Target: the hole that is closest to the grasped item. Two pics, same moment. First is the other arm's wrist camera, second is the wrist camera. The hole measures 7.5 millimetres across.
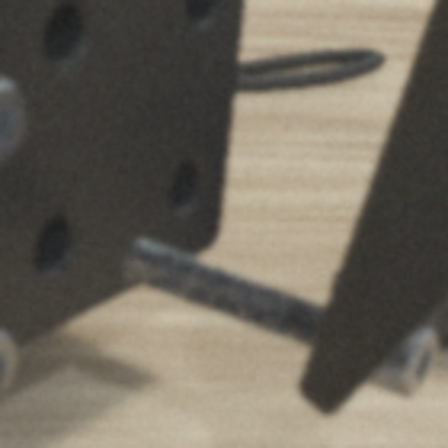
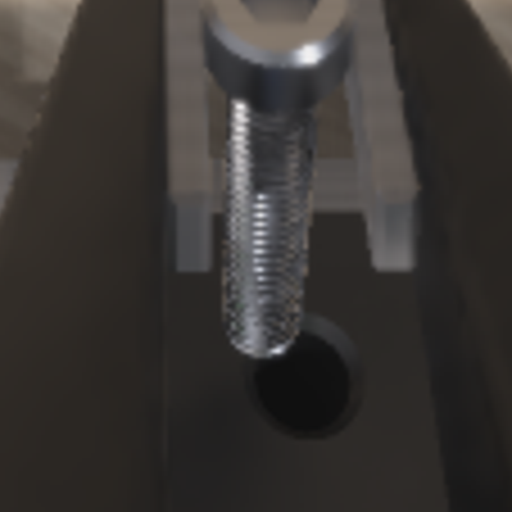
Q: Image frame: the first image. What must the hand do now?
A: Swing the grasped item's tail end 3° toward the bottom of the picture and 5° to the near side, pivoting on its leading end. Shift the grasped item 2 mm toward the bottom of the picture and 4 mm to the near side. Then slide it straight in.
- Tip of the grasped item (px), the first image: [134, 258]
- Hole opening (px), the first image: [57, 245]
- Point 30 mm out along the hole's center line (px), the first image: [241, 325]
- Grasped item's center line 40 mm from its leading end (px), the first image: [410, 360]
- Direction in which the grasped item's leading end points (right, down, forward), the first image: [-0.87, -0.29, 0.40]
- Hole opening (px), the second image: [304, 374]
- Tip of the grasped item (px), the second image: [260, 318]
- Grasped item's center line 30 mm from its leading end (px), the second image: [273, 97]
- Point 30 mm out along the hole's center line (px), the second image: [368, 176]
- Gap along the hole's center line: 9 mm
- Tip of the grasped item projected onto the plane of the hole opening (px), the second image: [245, 374]
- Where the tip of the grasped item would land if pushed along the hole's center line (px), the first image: [80, 236]
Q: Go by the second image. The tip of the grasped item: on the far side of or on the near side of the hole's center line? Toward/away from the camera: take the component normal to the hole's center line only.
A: Near side
